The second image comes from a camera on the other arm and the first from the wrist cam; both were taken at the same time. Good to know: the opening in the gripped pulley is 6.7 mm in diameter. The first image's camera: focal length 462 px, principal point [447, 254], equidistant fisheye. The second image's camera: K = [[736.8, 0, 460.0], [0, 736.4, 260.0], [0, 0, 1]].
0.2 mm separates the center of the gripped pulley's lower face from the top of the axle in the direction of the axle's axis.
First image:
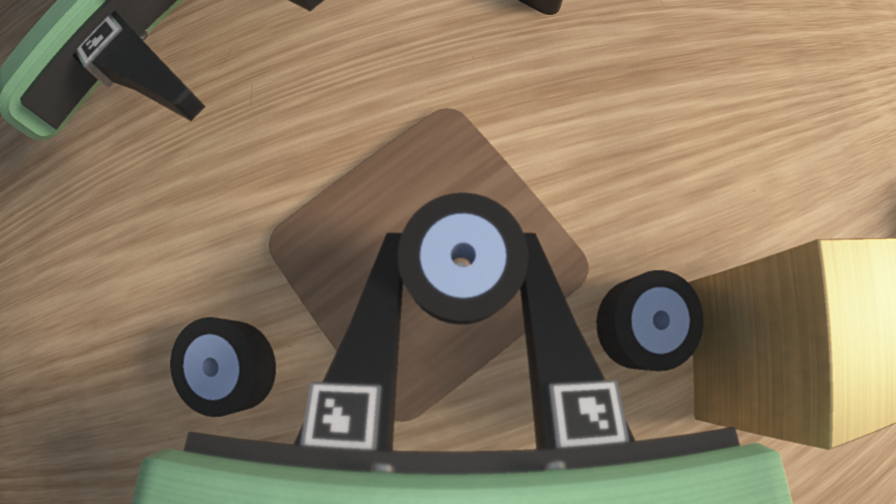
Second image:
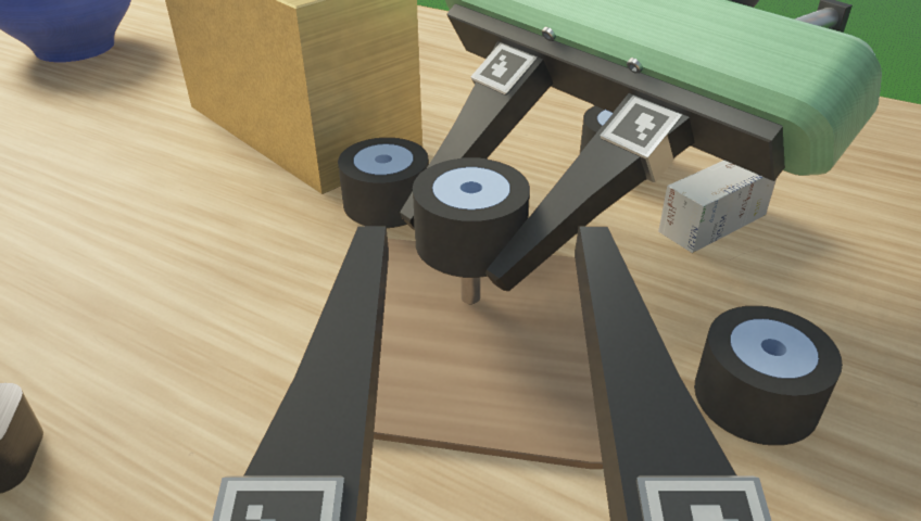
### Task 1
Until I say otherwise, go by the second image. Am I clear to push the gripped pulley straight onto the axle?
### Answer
Yes. It's lined up and straight, so slide it straight on.
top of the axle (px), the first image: [461, 268]
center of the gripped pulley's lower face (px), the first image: [461, 268]
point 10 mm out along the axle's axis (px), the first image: [462, 262]
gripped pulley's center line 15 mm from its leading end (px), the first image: [462, 259]
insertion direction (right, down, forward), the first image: [0.00, 0.20, 0.98]
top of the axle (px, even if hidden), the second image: [471, 244]
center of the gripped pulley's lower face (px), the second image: [471, 244]
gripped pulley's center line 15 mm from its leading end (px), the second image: [471, 204]
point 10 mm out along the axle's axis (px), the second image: [471, 218]
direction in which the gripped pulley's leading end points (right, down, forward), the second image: [0.01, 0.79, 0.61]
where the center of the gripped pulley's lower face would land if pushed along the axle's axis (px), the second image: [471, 244]
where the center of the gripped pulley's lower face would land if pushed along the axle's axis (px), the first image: [460, 268]
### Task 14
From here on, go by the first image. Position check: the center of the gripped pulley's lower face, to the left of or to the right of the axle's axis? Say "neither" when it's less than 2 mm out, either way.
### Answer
neither
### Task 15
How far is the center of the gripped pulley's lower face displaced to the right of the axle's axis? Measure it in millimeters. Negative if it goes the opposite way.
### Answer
0
